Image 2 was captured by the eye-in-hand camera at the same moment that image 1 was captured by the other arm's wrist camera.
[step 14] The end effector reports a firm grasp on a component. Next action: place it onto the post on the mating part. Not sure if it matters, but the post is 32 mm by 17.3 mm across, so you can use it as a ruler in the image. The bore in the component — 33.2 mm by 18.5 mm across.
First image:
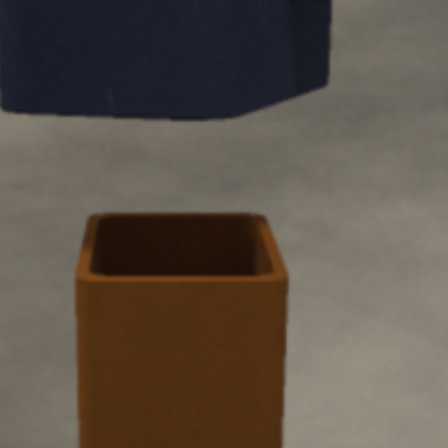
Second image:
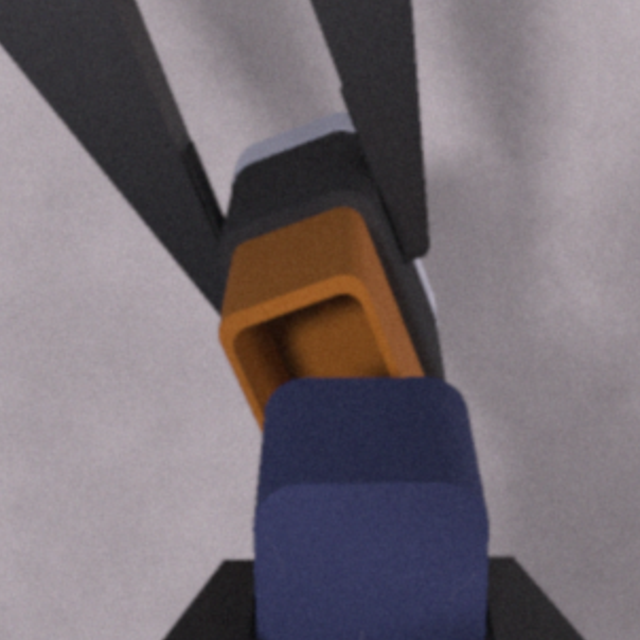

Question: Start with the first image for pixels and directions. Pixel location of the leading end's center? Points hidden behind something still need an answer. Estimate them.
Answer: (175, 97)
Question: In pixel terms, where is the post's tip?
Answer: (179, 243)
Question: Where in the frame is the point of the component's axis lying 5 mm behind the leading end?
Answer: (175, 37)
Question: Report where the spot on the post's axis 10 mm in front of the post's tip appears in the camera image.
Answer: (180, 124)
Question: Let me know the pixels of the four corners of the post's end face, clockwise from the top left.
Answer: (89, 212), (264, 212), (291, 281), (73, 281)
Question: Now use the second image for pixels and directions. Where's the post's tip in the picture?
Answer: (337, 419)
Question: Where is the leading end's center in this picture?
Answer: (366, 527)
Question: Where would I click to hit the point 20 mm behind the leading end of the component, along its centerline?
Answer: (370, 633)
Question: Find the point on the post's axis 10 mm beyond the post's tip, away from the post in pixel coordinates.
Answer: (336, 460)
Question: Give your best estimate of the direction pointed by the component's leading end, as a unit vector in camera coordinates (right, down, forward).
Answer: [-0.03, -0.48, 0.88]
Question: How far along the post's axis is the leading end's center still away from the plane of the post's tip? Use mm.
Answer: 11 mm
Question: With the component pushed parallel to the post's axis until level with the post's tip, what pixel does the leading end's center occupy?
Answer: (364, 477)
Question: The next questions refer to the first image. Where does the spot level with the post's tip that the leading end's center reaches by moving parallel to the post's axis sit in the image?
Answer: (174, 226)
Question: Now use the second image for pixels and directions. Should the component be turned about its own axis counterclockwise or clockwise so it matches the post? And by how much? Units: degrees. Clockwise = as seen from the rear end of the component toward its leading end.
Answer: Counterclockwise, 20.5°
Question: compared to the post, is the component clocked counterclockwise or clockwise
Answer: clockwise
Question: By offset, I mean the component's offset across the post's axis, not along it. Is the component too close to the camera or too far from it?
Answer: Too far
